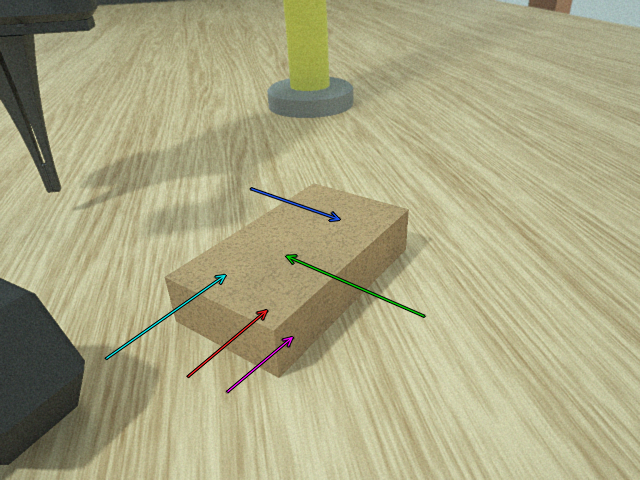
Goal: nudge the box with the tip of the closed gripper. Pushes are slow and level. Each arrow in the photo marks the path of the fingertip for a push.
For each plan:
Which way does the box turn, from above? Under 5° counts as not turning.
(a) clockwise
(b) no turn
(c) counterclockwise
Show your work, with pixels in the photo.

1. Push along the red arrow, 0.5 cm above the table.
Center of mass: (299, 261)
Path: (188, 376) to (266, 310)
Looking along the push, its line passes 0.4 cm right of the center of mass.
That leaves almost no lever to turn it.
Answer: b
